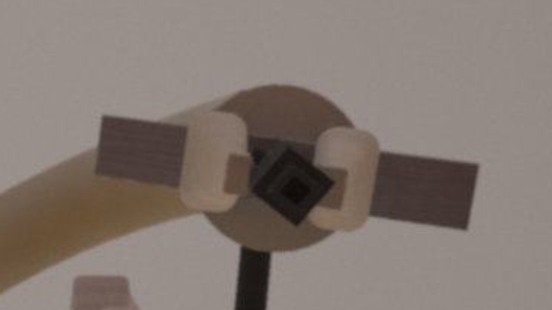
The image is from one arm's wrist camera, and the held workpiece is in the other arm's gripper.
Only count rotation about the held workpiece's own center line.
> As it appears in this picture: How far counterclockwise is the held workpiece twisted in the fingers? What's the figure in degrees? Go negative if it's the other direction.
-31

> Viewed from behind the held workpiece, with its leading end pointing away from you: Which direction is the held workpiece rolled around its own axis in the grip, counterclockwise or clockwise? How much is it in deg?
Counterclockwise, 31°

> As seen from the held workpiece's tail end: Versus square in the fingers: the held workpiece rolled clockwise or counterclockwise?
Counterclockwise

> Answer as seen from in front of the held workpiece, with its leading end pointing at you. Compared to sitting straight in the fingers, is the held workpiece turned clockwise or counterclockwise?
Clockwise
